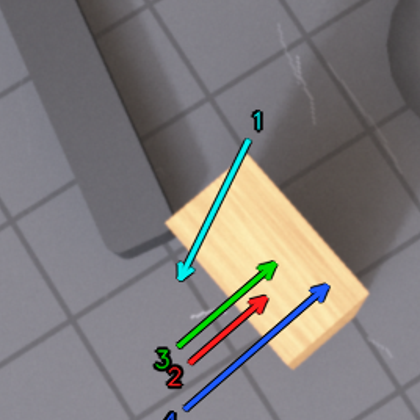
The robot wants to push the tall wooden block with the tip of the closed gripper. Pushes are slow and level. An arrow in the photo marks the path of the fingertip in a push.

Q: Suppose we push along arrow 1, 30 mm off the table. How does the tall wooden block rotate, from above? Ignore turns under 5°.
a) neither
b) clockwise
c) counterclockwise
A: c
